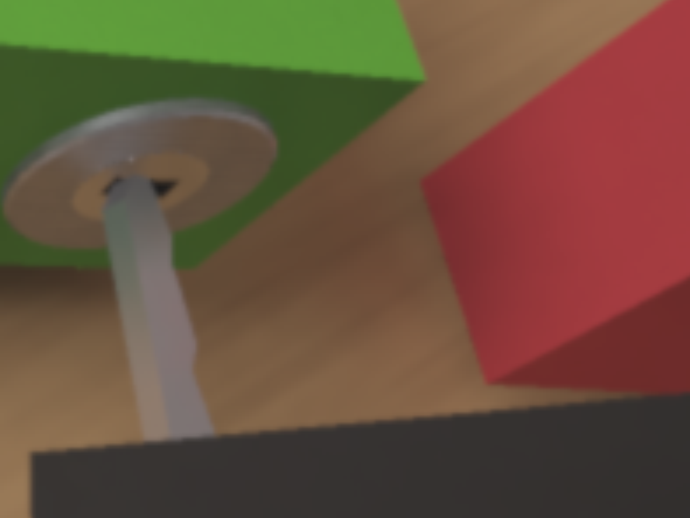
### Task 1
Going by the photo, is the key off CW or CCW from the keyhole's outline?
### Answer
It's off 18° CW.
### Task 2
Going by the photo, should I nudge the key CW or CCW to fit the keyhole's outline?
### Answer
Nudge it 18° CCW.
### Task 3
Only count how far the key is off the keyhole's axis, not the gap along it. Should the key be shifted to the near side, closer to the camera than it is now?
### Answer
No
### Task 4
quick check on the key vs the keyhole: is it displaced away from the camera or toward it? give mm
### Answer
toward the camera, 3.6 mm
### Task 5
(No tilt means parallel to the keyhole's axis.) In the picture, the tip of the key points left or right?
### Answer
right
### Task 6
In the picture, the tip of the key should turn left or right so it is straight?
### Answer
left
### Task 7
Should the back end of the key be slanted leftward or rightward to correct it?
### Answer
It should be slanted rightward.
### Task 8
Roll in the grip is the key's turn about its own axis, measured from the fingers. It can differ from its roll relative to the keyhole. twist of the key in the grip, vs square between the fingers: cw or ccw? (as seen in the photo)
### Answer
cw
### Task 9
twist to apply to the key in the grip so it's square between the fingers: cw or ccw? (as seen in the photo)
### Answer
ccw
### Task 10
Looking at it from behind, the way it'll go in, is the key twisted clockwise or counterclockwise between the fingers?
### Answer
clockwise
